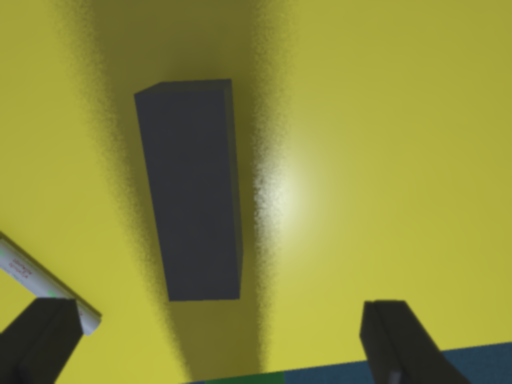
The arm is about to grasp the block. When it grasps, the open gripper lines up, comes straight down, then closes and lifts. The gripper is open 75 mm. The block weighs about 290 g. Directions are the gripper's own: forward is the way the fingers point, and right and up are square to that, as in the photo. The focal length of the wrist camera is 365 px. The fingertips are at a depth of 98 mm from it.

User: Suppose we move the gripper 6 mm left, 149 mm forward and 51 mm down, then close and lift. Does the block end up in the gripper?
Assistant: No.

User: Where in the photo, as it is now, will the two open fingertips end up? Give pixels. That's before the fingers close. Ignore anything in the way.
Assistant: (181, 223) and (288, 224)

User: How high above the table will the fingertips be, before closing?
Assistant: 16 mm

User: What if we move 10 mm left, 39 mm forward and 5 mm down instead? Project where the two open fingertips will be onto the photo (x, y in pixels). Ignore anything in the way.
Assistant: (103, 252) and (304, 253)

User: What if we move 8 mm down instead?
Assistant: (86, 337) and (357, 339)

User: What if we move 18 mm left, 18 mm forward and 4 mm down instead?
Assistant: (51, 284) and (287, 286)

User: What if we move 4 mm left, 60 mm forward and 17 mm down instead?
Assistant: (141, 251) and (312, 252)
